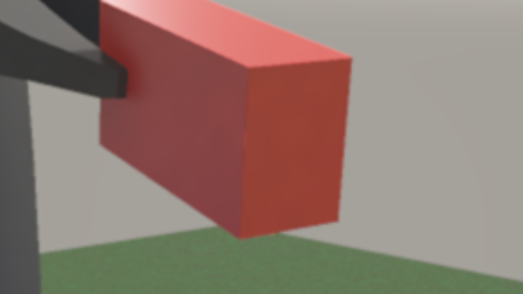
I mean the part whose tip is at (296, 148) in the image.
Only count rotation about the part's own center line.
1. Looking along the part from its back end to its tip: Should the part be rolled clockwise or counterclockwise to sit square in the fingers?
Counterclockwise
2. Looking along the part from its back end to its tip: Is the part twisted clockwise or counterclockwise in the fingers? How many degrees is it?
Clockwise, 5°
